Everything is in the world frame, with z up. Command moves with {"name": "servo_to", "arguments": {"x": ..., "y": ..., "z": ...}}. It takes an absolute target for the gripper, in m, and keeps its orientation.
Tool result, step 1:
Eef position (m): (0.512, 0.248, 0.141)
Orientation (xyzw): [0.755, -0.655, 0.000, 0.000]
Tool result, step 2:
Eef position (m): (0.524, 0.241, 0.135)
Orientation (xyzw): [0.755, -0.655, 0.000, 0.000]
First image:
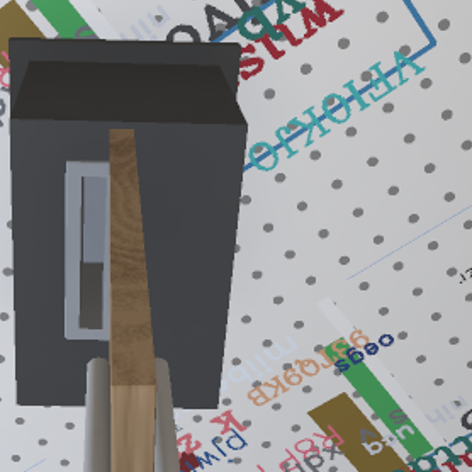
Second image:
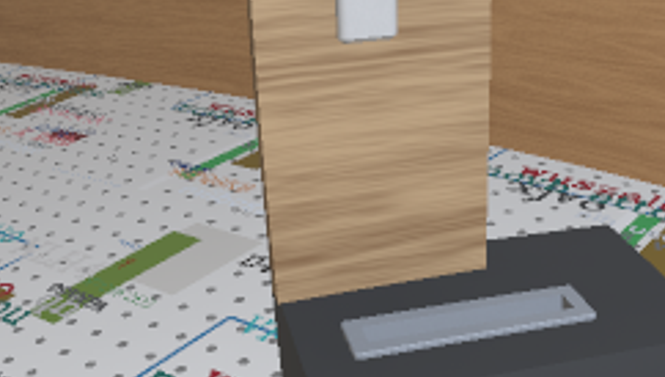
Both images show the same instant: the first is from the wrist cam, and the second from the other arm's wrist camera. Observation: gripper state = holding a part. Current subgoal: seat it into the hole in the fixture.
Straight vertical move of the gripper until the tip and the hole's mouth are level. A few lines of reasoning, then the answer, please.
Now at (0.524, 0.241, 0.135)
Move by (0.000, 0.000, -0.011)
x: 0.524 + 0.000 = 0.524
y: 0.241 + 0.000 = 0.241
z: 0.135 - 0.011 = 0.124
Final answer: {"name": "servo_to", "arguments": {"x": 0.524, "y": 0.241, "z": 0.124}}
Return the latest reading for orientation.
[0.755, -0.655, 0.000, 0.000]
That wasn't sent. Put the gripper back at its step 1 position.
{"name": "servo_to", "arguments": {"x": 0.512, "y": 0.248, "z": 0.141}}
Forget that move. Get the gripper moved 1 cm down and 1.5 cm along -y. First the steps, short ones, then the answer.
Now at (0.524, 0.241, 0.135)
Move by (0.000, -0.015, -0.010)
x: 0.524 + 0.000 = 0.524
y: 0.241 - 0.015 = 0.226
z: 0.135 - 0.010 = 0.125
Final answer: {"name": "servo_to", "arguments": {"x": 0.524, "y": 0.226, "z": 0.125}}
